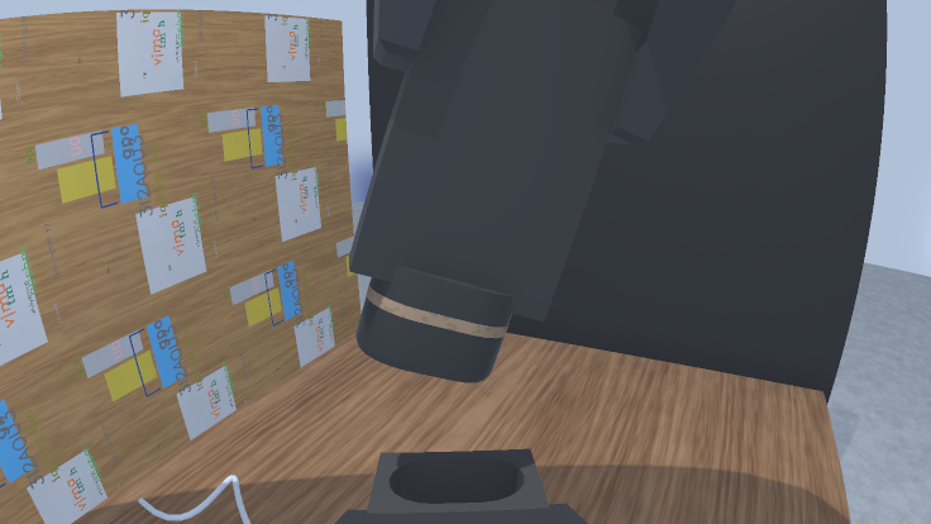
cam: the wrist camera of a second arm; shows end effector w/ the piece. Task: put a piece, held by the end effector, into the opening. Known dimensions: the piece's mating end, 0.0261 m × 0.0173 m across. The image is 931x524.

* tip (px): (422, 357)
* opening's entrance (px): (456, 478)
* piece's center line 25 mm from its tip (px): (464, 227)
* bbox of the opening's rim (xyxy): [389, 457, 524, 503]
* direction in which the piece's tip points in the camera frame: [-0.31, 0.91, 0.27]
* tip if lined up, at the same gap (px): (453, 357)
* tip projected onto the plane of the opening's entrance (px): (428, 478)
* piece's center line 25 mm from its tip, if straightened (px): (418, 220)

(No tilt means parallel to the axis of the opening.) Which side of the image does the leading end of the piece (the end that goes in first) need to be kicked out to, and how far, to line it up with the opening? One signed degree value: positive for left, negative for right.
-18°

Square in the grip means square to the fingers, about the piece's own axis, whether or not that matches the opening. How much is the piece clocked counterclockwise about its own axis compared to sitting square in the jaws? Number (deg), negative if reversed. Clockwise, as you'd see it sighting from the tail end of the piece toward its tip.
0

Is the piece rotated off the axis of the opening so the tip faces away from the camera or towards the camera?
away

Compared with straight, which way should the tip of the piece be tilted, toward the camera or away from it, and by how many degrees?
Toward the camera, 3°

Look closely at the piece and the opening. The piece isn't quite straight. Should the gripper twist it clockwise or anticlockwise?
clockwise

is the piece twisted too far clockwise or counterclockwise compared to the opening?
counterclockwise
